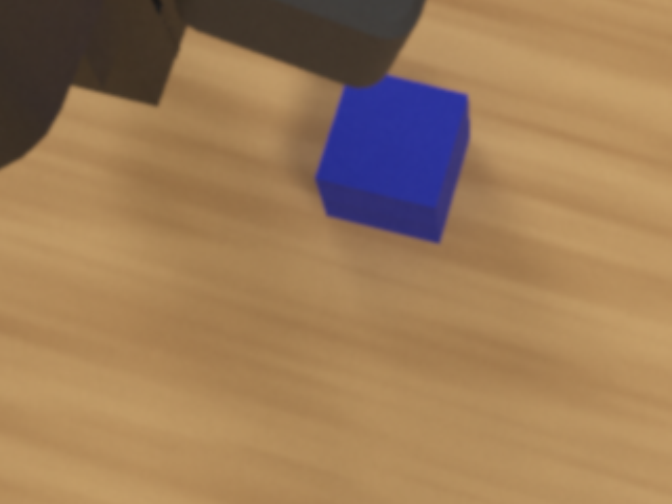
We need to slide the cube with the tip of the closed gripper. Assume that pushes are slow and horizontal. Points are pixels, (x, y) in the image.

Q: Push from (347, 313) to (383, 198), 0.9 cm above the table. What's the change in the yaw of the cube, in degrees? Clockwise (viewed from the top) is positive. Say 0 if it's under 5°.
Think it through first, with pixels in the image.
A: In the image, it goes mostly up.
The center of mass is at (395, 156). Projected to the push's height, it's at (396, 160).
The push's line passes through the center of mass.
Pushing up, through the center of mass, slides it with almost no turn.
Answer: 0
